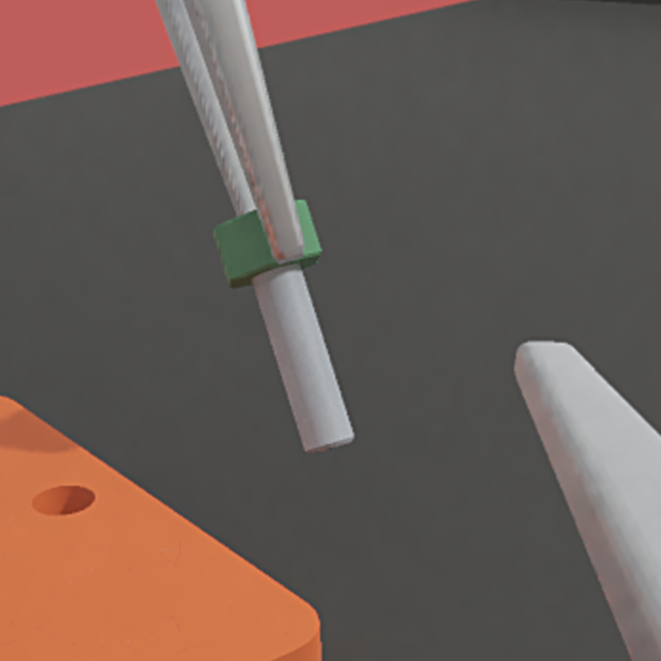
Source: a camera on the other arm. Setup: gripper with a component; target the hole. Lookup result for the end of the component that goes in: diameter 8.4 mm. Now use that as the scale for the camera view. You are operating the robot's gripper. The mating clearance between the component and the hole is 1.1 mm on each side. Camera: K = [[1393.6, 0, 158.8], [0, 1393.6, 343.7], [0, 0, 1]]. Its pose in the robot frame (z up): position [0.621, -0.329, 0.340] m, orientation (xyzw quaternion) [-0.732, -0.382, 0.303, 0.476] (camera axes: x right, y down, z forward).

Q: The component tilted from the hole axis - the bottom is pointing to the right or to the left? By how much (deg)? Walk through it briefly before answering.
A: Bottom at [330, 448]
30 mm back along its center line: [277, 276]
If it were straight, that would be at [324, 276]
The difference has a component of 39.4 px to the left
At about 6.15 px/mm, that's 39.4 / 6.15 = 6.4 mm
Its upper end leans asin(6.4 / 30) = 12° that way, so its bottom points to the right
=> 12° right
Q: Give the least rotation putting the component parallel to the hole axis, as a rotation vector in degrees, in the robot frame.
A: [3, 30, 0]
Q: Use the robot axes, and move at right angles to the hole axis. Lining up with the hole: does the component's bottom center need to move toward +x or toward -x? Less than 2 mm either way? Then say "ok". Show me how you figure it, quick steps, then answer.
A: Move to the right ≈ -44.8 mm, along [0.52, 0.86, 0.00]
Move further from the camera ≈ -2.3 mm, along [-0.86, 0.52, 0.00]
x: -44.8 × 0.52 + -2.3 × -0.86 = -21.3 mm
=> -x
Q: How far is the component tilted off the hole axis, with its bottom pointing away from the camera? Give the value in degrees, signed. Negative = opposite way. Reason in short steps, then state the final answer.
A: If it were straight, the component would be seen about 64° from end-on
It's seen about 91° from end-on
Its upper end leans 91 - 64 = 27° further from the camera, so its bottom points nearer to the camera
=> -27
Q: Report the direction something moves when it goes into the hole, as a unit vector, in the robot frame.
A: [0.00, 0.00, -1.00]
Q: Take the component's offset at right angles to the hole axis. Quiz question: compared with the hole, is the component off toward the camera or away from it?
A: Away from it
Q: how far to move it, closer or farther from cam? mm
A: closer, 2.3 mm
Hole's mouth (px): [63, 500]
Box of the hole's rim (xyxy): [31, 485, 95, 515]
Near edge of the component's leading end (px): [330, 447]
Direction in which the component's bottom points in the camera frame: [0.29, 0.95, -0.12]
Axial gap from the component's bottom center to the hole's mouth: 4.7 mm
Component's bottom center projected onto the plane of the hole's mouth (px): [331, 473]
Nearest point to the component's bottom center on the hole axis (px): [60, 475]
